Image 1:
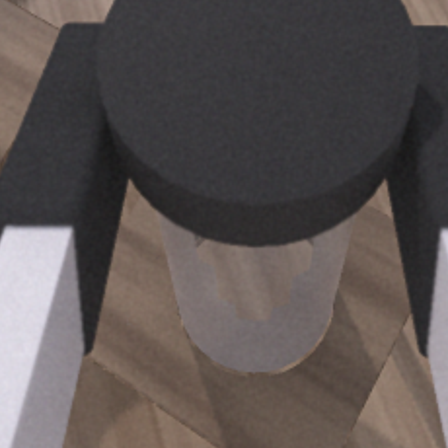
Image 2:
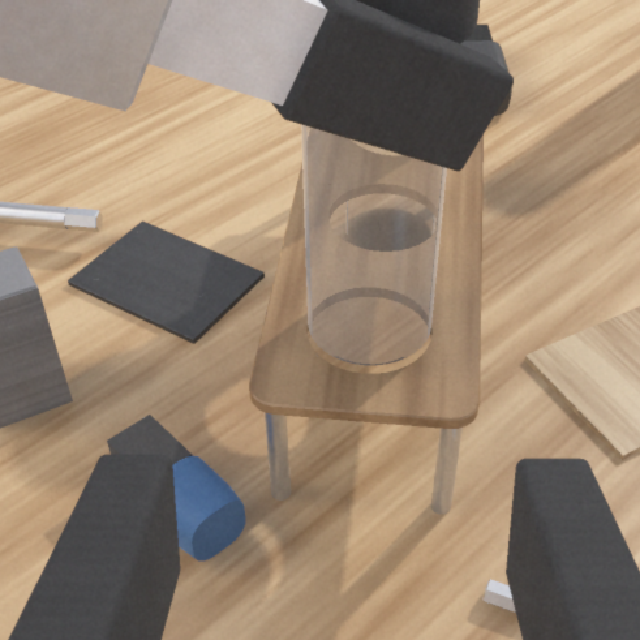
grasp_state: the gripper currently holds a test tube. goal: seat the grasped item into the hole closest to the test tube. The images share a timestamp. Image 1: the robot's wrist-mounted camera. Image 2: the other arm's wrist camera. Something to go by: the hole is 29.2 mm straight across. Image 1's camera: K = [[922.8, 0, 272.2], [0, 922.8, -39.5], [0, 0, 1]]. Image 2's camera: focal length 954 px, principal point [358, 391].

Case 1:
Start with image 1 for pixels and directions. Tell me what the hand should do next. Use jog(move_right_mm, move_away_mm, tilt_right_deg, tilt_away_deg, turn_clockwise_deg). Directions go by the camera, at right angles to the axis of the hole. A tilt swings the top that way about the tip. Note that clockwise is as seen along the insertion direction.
jog(0.0, 0.0, 0, 0, 0)
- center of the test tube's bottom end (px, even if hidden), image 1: [255, 290]
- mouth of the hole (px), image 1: [255, 292]
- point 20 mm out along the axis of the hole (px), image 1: [255, 257]
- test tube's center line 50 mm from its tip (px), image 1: [256, 184]
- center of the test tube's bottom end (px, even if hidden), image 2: [369, 324]
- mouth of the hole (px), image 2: [369, 328]
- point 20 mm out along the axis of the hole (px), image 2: [371, 261]
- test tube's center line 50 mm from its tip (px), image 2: [375, 136]
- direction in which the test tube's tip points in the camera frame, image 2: [-0.01, 0.68, 0.73]
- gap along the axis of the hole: 0.13 cm
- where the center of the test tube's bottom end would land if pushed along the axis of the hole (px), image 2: [369, 328]
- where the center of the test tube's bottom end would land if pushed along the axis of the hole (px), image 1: [255, 292]
